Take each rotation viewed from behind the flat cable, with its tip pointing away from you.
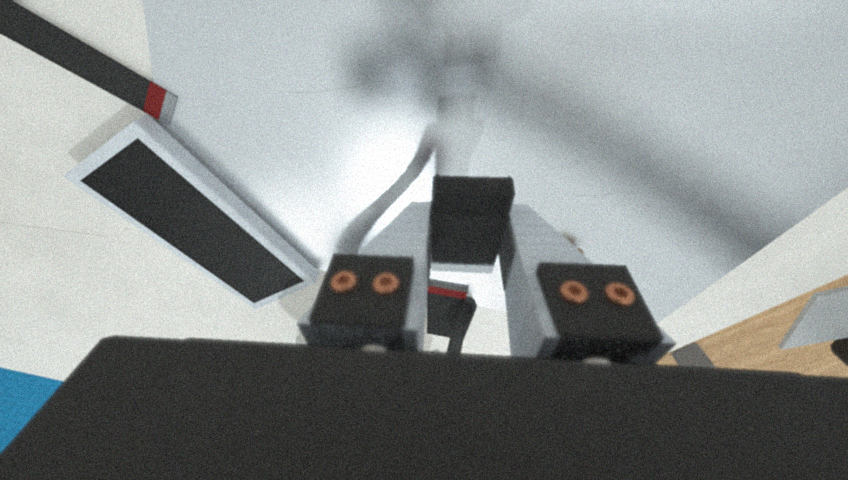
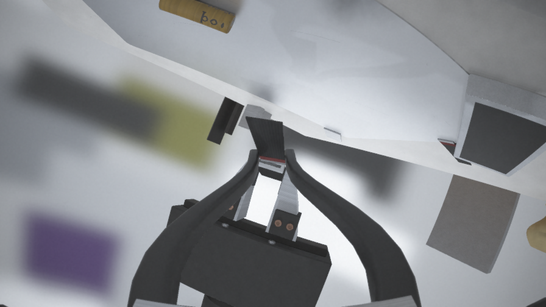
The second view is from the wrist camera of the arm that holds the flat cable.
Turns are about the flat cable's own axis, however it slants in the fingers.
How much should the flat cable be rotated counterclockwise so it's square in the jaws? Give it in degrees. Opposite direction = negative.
12
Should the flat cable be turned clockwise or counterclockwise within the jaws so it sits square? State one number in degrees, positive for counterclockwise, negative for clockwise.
12
